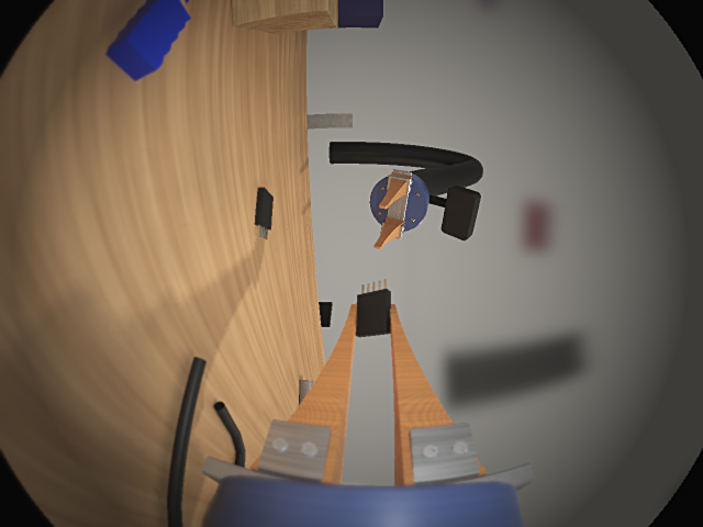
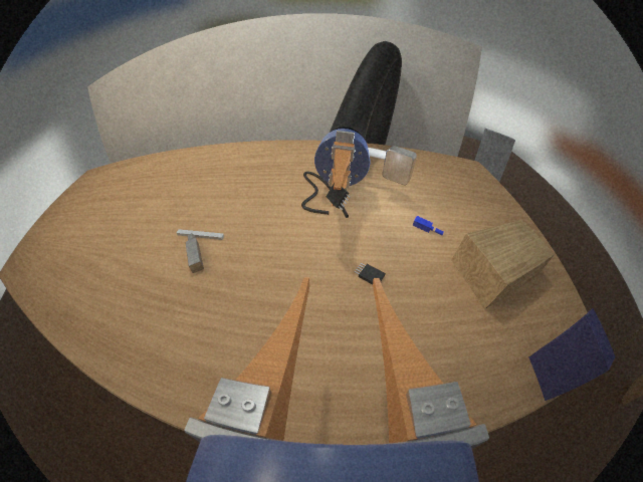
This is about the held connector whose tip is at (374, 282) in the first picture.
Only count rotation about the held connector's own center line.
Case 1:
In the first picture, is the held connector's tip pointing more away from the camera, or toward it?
away
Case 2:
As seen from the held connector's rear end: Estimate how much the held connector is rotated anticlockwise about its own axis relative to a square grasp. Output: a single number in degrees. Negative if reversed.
29.7
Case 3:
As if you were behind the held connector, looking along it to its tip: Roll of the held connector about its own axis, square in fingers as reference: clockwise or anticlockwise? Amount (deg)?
29.7 degrees anticlockwise
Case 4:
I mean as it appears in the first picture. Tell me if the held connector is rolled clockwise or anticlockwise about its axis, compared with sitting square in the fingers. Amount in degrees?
29.7 degrees anticlockwise
